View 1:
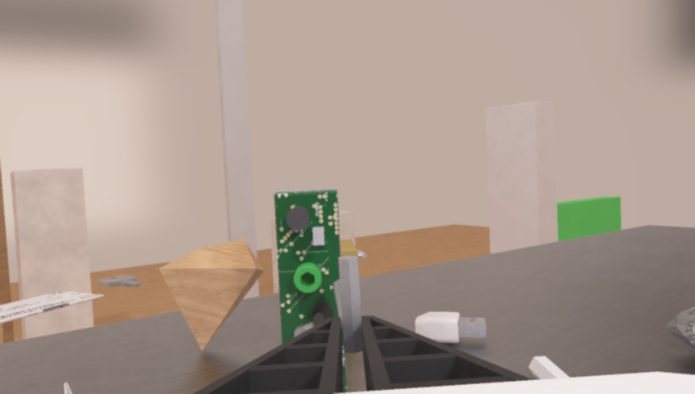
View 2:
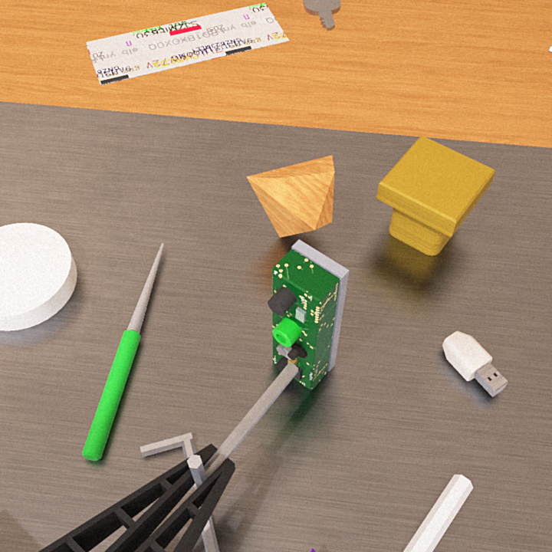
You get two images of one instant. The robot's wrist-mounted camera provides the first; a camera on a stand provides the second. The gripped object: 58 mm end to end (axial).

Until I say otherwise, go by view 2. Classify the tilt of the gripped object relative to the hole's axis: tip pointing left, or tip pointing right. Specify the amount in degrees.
2° left
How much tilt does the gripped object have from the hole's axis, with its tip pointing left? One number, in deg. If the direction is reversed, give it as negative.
+2
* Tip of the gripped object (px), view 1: (339, 286)
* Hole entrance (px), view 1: (307, 279)
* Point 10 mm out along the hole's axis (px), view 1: (306, 285)
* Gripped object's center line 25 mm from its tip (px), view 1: (344, 305)
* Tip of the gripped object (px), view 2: (294, 366)
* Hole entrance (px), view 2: (281, 338)
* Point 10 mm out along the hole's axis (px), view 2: (265, 356)
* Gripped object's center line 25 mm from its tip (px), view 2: (254, 415)
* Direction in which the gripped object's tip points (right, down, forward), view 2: [0.60, -0.66, 0.45]
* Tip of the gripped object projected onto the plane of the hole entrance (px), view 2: (303, 356)
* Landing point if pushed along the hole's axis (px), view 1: (339, 282)
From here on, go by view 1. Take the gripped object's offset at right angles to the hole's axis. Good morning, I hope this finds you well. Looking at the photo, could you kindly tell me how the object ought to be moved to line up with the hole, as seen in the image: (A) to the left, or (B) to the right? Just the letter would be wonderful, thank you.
A
